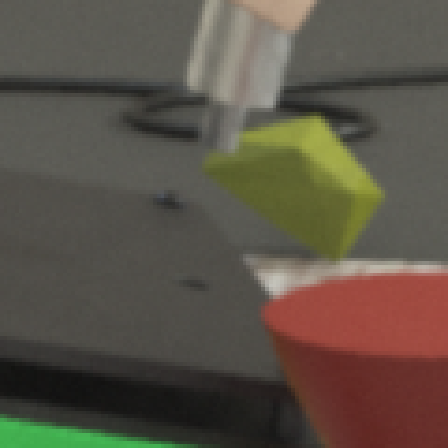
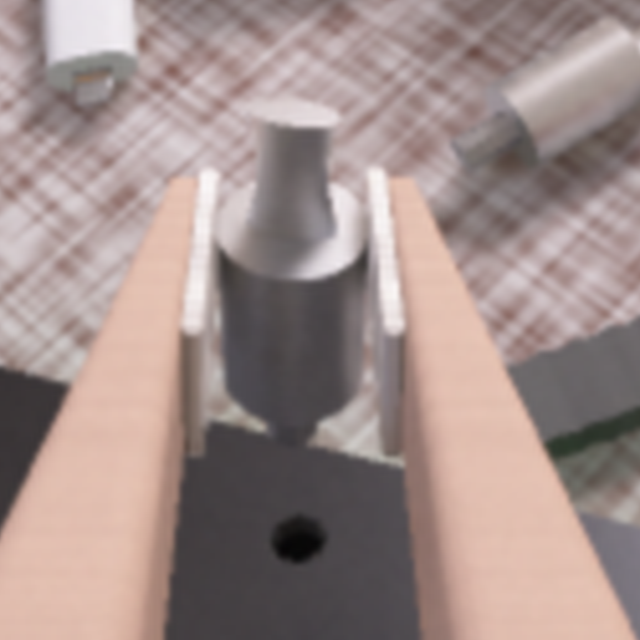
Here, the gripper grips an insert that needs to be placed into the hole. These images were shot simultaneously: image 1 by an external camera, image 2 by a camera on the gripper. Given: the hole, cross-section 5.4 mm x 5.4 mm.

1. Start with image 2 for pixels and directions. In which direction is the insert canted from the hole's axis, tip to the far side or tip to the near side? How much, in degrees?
1° to the far side
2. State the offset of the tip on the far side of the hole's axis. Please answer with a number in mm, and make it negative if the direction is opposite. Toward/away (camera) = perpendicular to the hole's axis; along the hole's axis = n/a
-1.5
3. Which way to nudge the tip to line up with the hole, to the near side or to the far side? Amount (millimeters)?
1.5 mm to the far side
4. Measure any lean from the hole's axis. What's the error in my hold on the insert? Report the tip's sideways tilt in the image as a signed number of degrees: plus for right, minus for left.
-5°
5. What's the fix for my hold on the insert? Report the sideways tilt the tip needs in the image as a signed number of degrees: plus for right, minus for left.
5°
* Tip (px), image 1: (216, 147)
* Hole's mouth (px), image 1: (192, 283)
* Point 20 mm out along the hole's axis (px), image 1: (221, 141)
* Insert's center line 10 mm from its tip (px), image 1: (234, 77)
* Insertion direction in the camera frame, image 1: [-0.23, 0.94, 0.25]
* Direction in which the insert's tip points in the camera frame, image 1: [-0.28, 0.90, 0.32]
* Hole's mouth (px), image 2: (298, 538)
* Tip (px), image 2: (292, 426)
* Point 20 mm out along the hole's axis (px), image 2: (278, 411)
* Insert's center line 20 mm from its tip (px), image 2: (292, 278)
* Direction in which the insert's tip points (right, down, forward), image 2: [0.00, 0.76, 0.65]
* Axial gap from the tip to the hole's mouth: 19.3 mm
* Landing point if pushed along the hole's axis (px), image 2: (311, 549)
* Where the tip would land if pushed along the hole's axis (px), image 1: (188, 285)
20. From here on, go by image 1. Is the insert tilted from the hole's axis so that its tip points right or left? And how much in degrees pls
3° left
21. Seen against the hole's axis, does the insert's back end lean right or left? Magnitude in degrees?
3° right
